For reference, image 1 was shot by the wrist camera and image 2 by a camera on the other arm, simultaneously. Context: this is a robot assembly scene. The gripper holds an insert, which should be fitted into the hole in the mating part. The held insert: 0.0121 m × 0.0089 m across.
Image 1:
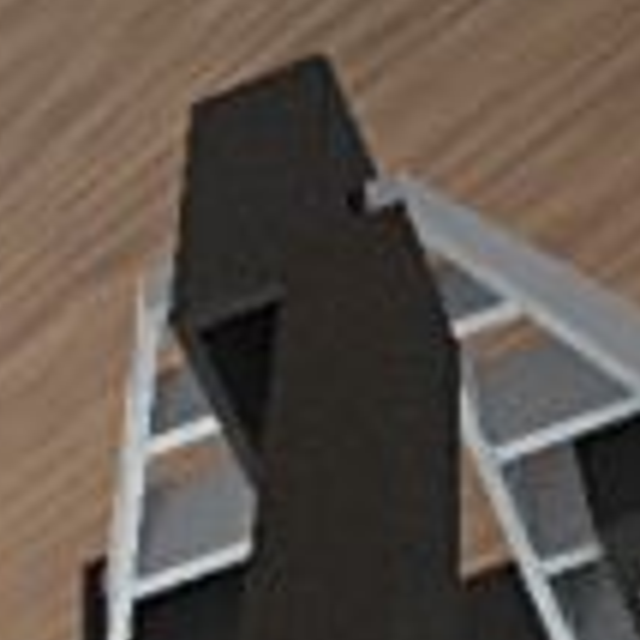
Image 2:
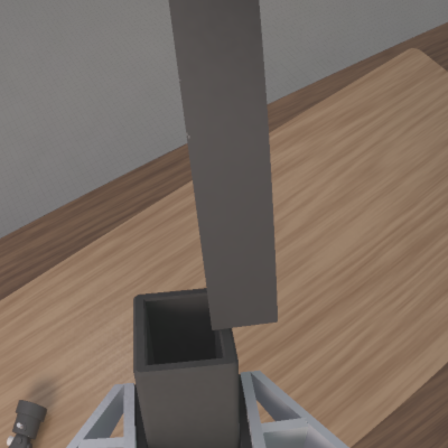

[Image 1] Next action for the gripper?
Tilt the insert's rear end 3° right, pivoting on its leading end. Roll it 2° counterclockwise, as seen from its rear end. Move the insert 6 mm left and 7 mm away from the camera. Then slide it straight in.

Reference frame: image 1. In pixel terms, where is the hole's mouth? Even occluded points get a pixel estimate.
(291, 380)

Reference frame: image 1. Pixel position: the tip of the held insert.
(375, 291)

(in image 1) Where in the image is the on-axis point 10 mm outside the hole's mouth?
(290, 444)

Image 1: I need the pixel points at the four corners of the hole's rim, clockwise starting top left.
(195, 330), (316, 282), (383, 429), (266, 473)

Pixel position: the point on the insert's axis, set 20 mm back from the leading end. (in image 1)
(367, 425)

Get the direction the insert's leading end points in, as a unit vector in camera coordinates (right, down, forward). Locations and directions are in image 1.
[0.01, -0.59, 0.81]

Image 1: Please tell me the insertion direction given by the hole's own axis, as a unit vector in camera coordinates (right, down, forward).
[-0.05, -0.57, 0.82]

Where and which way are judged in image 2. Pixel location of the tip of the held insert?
(240, 297)

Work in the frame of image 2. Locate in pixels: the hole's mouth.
(182, 326)

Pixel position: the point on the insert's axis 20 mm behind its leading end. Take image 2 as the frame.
(228, 172)

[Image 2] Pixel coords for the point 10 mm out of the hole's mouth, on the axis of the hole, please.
(176, 267)

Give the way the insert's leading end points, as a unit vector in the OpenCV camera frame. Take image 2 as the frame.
[0.12, 0.84, 0.53]

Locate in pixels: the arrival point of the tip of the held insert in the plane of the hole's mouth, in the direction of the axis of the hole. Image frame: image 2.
(240, 299)

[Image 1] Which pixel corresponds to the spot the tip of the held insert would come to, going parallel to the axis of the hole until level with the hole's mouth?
(374, 289)
